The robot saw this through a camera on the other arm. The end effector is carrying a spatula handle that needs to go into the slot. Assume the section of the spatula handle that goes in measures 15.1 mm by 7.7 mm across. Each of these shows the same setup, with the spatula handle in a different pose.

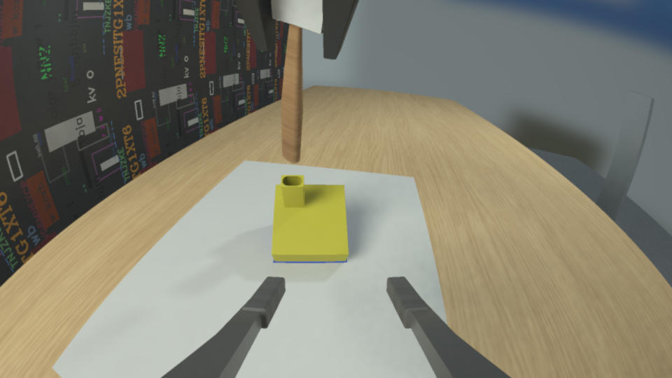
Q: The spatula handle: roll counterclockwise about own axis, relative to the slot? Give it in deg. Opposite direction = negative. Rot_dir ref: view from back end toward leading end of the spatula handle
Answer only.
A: -33

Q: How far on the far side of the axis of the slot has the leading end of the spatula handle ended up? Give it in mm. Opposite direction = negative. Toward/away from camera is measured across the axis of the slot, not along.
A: 5

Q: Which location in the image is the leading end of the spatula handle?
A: [291, 159]

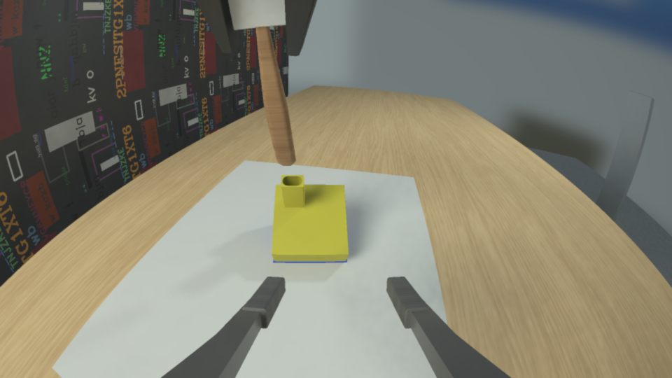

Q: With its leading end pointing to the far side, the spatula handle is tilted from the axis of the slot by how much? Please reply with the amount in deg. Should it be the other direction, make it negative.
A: -5

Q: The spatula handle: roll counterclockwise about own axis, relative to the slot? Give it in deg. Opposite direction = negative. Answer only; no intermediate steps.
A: -2

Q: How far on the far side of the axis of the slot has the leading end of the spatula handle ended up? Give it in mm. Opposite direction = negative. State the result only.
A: 4

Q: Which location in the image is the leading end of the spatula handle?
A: [287, 163]

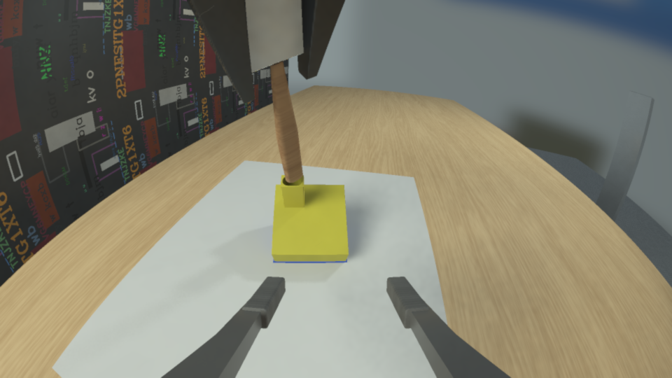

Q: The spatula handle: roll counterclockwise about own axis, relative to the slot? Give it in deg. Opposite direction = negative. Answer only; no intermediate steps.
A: 32

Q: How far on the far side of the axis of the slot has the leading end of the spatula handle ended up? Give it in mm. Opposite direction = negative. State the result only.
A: -2

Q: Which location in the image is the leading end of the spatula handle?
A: [294, 178]

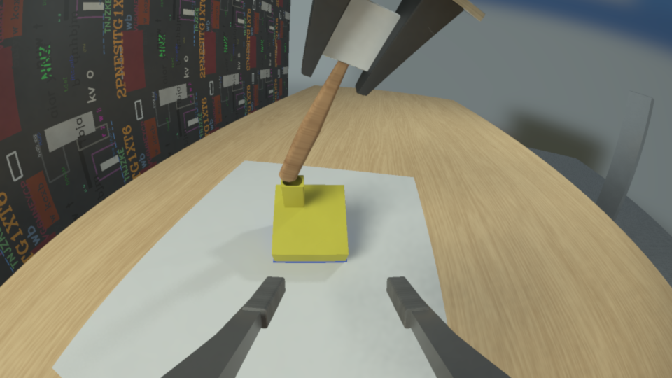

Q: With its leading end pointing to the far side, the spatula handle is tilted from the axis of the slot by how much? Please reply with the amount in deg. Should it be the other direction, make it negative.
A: -6

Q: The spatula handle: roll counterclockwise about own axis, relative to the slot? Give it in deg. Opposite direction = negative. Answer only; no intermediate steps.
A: 0

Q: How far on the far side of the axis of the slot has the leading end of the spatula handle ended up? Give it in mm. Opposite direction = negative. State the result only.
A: 1

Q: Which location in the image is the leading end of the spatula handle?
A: [286, 179]

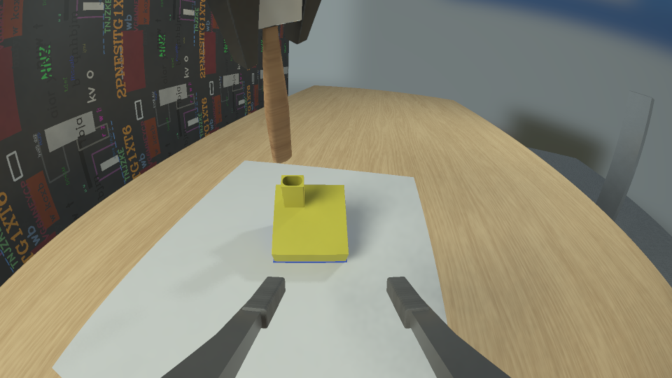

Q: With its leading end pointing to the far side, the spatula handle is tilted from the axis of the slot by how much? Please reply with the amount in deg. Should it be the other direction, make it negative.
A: 2

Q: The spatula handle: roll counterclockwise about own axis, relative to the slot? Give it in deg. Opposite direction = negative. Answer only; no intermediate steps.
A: 25

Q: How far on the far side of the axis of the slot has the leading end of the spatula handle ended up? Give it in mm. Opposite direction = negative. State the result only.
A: 3

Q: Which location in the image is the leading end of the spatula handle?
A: [282, 159]

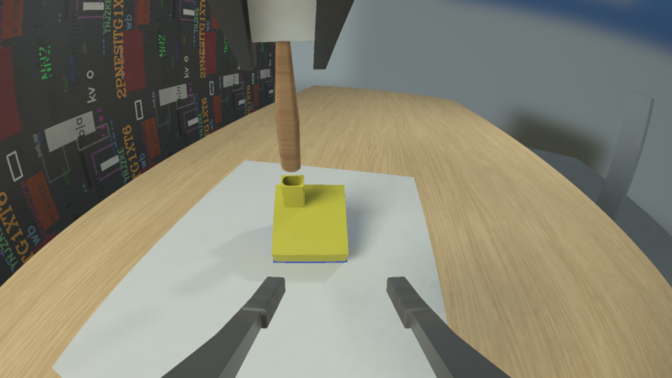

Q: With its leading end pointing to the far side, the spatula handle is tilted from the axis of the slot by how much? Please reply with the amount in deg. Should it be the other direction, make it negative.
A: 0

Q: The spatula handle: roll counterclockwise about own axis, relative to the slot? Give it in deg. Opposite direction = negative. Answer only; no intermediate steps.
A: 0

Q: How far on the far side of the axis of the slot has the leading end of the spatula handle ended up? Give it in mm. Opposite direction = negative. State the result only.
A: 0

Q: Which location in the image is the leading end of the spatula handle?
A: [291, 169]

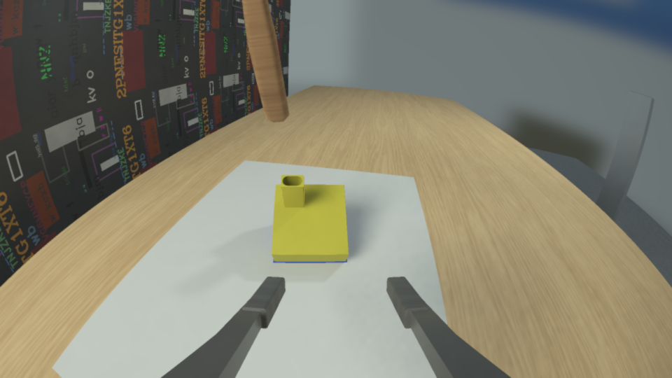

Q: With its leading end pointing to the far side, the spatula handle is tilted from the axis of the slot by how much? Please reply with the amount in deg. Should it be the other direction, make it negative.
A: -5

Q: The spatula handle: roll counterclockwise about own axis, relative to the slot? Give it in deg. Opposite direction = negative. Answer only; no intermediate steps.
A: 0

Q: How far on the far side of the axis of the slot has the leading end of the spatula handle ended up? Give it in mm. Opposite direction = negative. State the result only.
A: 3

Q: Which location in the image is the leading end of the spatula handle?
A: [278, 119]

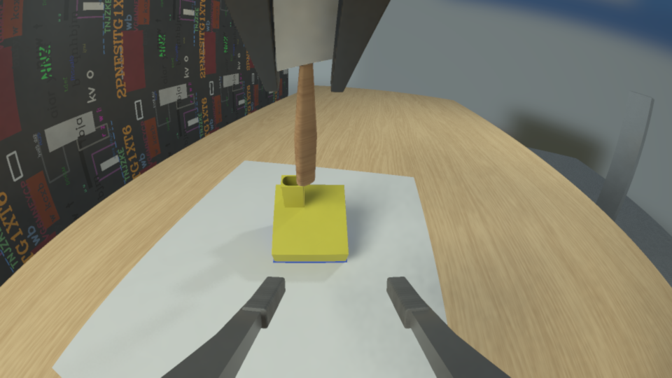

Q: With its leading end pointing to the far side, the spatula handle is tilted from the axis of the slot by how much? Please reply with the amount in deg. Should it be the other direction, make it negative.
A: 0

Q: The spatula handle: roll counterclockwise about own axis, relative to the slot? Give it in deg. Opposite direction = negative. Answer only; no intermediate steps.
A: 24

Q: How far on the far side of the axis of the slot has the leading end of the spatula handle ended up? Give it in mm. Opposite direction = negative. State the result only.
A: -7

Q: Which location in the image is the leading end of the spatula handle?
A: [305, 183]
